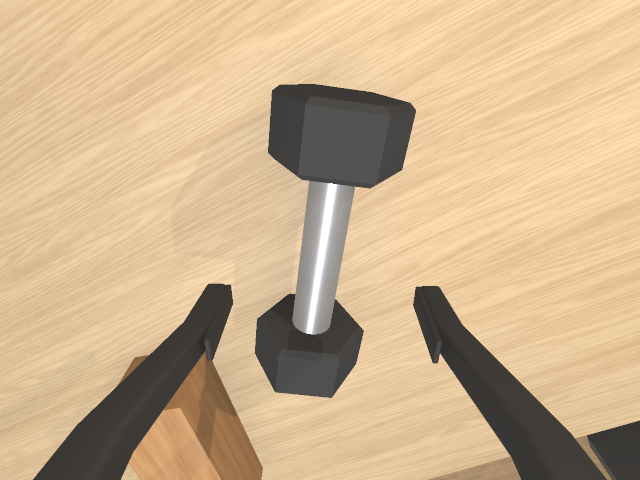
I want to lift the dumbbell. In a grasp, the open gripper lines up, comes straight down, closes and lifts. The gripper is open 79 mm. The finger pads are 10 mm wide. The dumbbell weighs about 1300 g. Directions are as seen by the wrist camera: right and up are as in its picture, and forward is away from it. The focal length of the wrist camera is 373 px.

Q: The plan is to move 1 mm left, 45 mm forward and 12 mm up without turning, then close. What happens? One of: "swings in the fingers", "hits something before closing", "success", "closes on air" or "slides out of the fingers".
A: slides out of the fingers
